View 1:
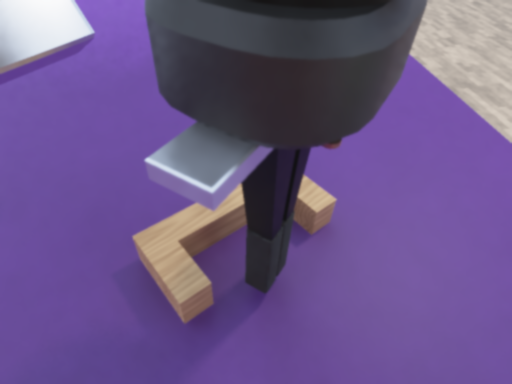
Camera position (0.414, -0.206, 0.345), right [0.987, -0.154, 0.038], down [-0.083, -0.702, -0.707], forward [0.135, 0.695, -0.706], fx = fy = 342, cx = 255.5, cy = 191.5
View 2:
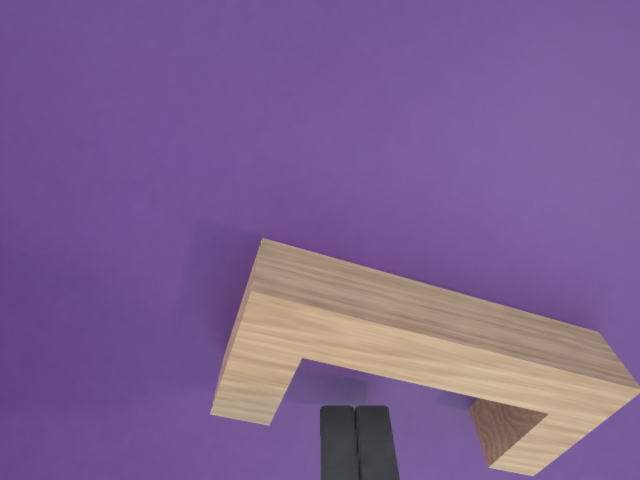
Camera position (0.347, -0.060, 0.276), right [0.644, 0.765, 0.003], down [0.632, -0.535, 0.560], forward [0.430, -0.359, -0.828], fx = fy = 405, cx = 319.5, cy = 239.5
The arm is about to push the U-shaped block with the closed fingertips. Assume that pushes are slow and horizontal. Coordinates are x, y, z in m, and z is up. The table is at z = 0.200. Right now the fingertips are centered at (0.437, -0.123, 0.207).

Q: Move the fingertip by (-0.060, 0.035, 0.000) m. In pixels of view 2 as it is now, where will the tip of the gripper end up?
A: (309, 215)

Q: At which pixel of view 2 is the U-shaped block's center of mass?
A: (424, 356)

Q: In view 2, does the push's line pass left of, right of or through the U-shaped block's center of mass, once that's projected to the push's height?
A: Left of it

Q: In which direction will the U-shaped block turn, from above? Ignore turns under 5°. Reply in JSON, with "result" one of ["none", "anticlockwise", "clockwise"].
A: {"result": "clockwise"}
